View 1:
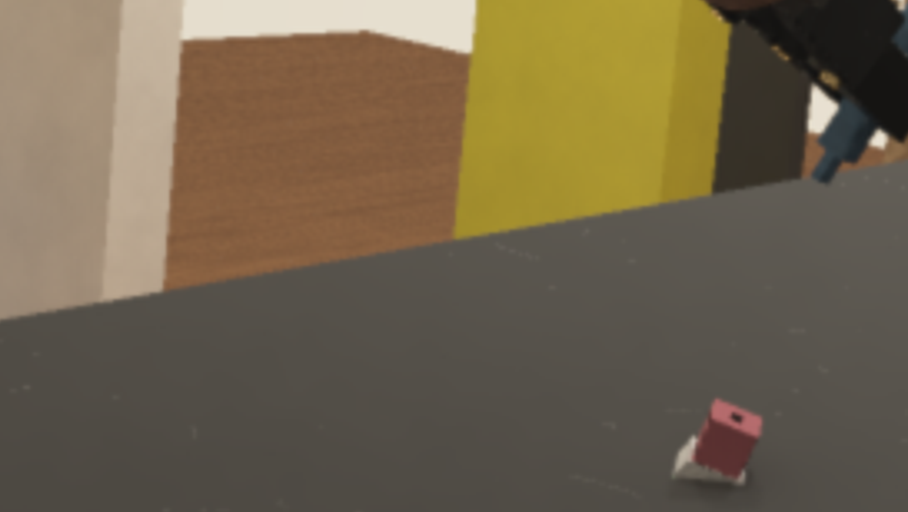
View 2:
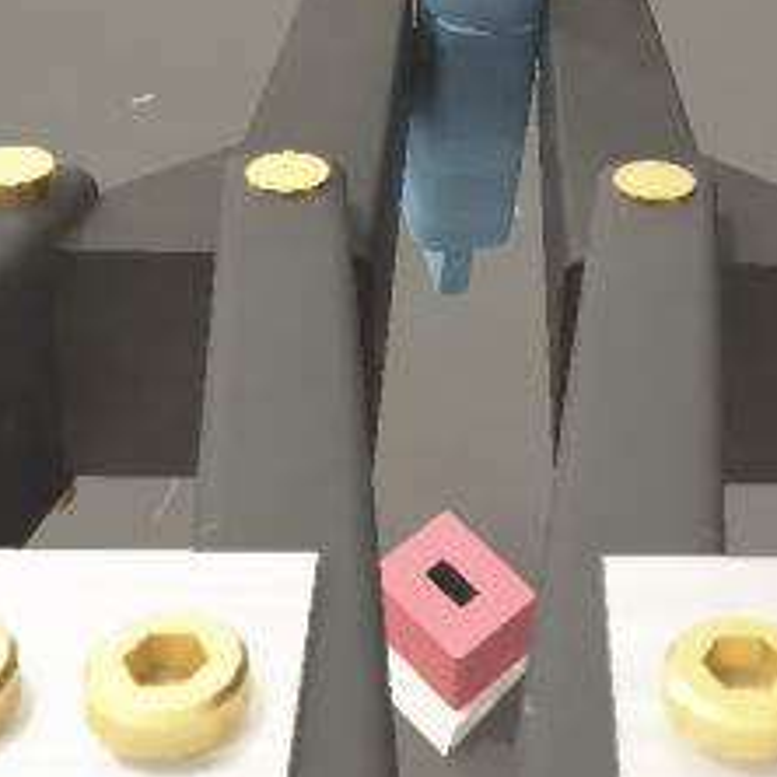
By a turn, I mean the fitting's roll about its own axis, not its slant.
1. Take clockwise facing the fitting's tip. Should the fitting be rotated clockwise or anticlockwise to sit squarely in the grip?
Anticlockwise

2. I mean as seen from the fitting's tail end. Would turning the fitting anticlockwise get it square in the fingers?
No

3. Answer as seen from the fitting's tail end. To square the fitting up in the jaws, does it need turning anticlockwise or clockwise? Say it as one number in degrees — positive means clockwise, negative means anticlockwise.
+15

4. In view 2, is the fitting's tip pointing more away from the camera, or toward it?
Away

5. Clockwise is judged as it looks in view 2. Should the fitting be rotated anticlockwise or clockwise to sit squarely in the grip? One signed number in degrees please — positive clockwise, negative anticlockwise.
+15
